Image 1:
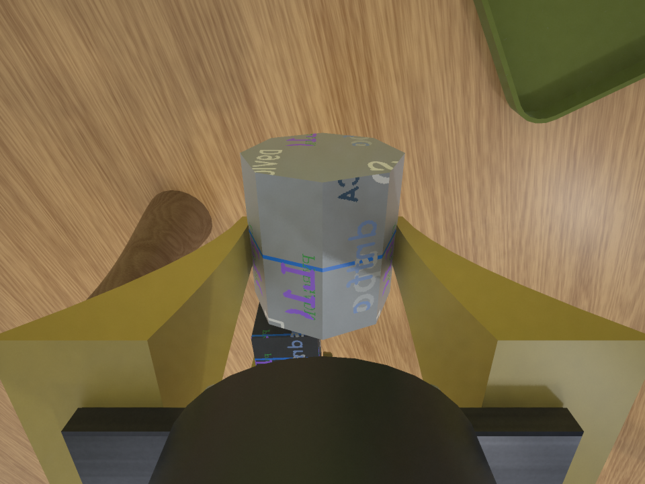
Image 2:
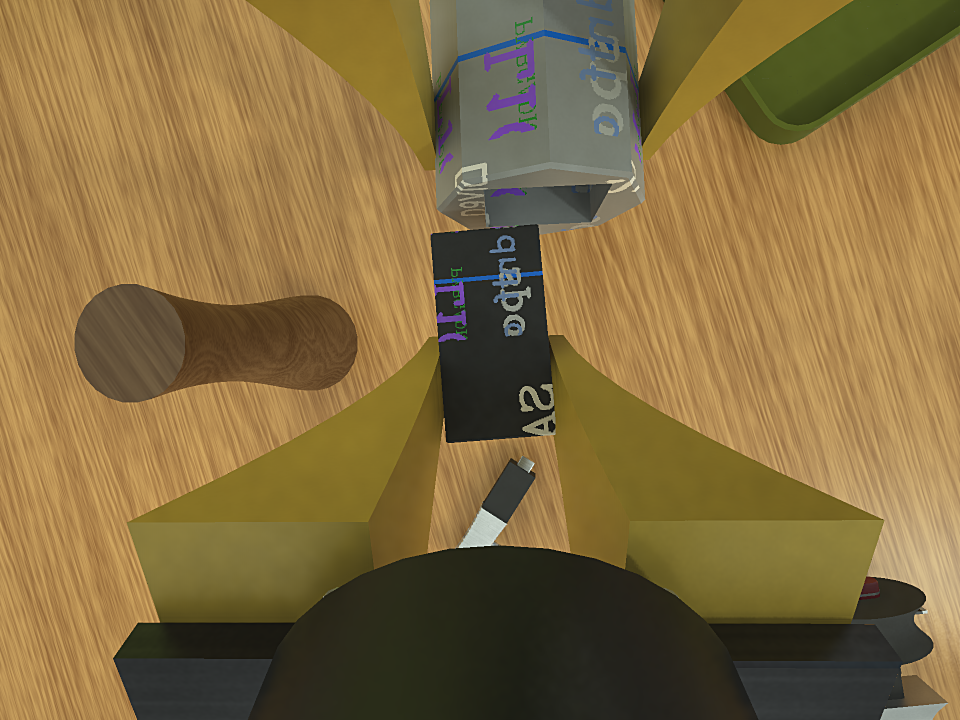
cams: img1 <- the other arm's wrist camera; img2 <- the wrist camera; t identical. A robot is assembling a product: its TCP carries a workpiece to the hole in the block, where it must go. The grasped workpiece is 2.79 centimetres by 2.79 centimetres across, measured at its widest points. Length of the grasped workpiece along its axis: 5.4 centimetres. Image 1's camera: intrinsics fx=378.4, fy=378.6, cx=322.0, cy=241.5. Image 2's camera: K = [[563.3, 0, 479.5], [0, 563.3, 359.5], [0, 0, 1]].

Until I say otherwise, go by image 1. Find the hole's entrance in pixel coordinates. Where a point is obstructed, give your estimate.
(323, 293)

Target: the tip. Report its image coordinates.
(286, 314)

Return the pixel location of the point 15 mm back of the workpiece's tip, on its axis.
(289, 339)

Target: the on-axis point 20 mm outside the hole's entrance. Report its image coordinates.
(323, 328)

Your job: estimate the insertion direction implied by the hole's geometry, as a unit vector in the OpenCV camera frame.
[0.00, -0.87, -0.49]

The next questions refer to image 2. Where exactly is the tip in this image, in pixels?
(485, 242)

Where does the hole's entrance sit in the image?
(542, 207)

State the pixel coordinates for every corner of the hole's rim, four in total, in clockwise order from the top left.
(483, 189), (612, 183), (591, 222), (486, 227)

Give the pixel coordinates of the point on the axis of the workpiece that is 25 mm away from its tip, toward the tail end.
(492, 330)

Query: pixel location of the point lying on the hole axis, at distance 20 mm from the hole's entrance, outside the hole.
(545, 276)

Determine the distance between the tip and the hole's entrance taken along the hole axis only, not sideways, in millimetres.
10.0

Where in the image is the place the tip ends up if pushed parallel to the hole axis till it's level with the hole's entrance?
(483, 207)

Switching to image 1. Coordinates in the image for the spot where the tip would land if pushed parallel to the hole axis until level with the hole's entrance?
(285, 296)

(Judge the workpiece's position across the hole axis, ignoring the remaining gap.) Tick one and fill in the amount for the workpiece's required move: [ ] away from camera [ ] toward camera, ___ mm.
Away from camera, 1.2 mm

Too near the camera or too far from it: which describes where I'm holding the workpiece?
Too near the camera.

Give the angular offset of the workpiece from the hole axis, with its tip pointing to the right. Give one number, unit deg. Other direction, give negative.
-2

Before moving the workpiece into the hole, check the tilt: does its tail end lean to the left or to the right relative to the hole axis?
Right

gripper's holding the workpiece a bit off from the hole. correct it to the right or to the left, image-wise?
to the right

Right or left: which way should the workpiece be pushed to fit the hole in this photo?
It should be pushed to the right.
